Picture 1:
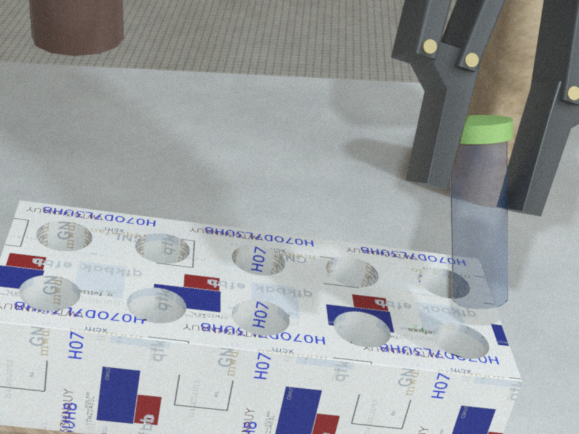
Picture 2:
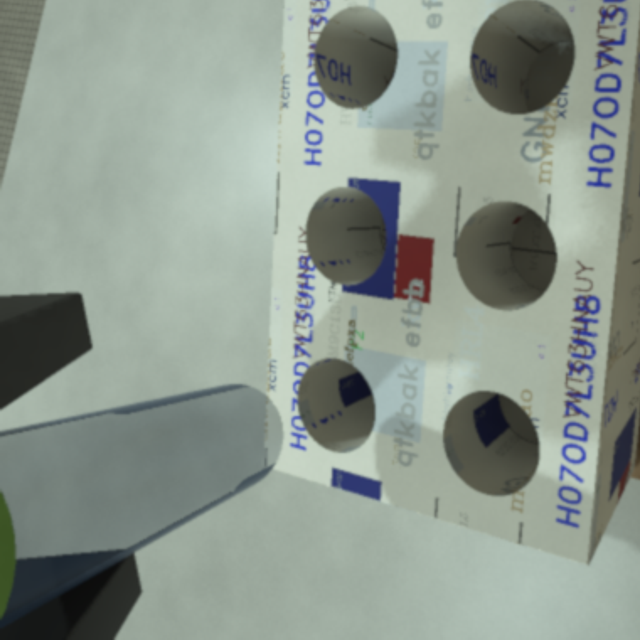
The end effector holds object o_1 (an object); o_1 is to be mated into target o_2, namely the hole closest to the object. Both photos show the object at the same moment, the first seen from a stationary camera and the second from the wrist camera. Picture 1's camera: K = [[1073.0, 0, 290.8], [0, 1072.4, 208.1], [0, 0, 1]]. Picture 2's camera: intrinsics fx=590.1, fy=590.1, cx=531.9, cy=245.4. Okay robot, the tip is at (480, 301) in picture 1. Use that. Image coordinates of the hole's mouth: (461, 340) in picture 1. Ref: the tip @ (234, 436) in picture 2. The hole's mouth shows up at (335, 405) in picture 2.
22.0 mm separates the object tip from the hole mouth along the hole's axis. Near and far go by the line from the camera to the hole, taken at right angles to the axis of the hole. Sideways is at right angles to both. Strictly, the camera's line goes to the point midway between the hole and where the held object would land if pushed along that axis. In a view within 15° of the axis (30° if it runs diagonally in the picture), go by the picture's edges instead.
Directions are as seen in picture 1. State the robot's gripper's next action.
Swing the object's back end 17° to the right and 13° toward the viewer, pivoting on its tip. Shift the object 2.1 mm to the left and 5.0 mm away from the viewer. Then slide it straight in.
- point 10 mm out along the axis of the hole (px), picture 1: (468, 319)
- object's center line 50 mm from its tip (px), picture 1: (478, 163)
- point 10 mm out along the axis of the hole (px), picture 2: (303, 420)
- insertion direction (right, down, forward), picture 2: [0.35, -0.05, 0.93]
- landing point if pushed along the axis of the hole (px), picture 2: (315, 401)
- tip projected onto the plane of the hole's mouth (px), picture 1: (464, 349)
